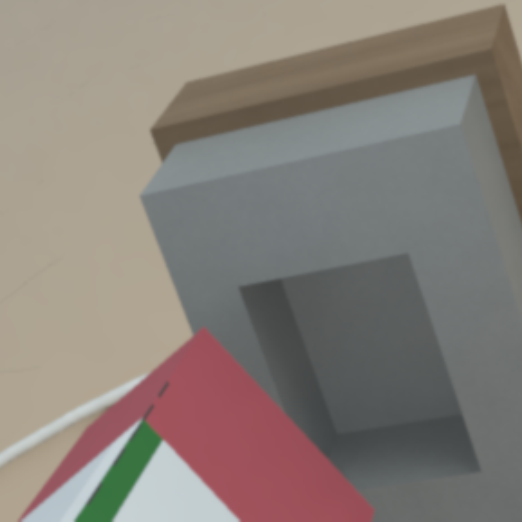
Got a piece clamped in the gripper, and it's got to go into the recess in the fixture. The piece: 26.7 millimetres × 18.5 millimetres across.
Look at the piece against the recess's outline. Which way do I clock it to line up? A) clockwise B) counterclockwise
A
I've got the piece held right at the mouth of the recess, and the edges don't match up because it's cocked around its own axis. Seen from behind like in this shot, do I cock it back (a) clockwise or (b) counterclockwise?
a
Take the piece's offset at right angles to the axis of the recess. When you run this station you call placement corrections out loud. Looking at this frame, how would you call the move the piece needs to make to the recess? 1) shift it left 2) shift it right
2
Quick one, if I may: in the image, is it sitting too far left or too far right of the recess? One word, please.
left
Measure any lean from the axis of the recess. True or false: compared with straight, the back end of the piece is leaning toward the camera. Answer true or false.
true
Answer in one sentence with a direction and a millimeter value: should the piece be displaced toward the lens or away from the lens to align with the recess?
It should be displaced 8.5 mm toward the lens.
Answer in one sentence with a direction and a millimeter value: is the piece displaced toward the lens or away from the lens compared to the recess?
It is displaced 8.5 mm away from the lens.
